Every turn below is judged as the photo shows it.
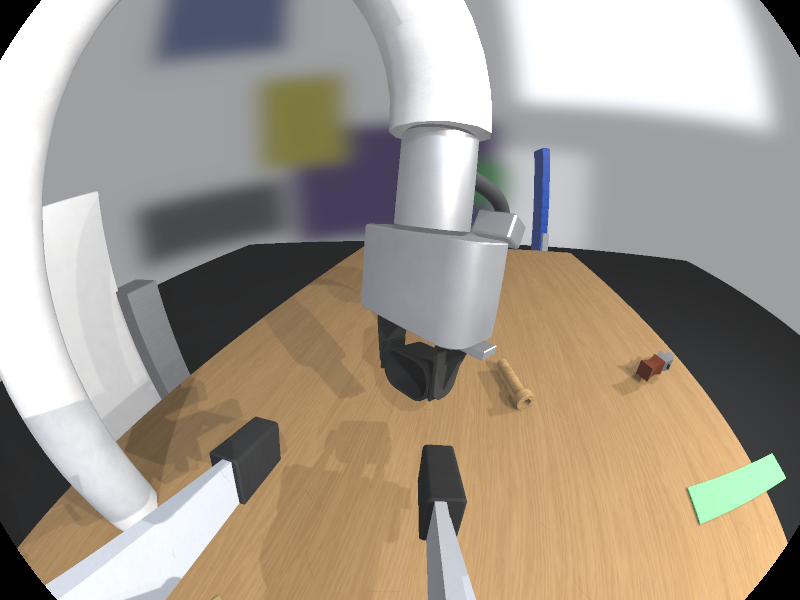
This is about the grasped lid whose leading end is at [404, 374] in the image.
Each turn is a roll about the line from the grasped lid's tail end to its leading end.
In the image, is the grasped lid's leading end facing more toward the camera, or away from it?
Toward

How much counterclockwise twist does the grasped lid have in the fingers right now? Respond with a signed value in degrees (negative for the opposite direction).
4.9

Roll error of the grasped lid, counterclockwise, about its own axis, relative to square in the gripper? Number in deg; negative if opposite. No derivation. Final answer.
4.9
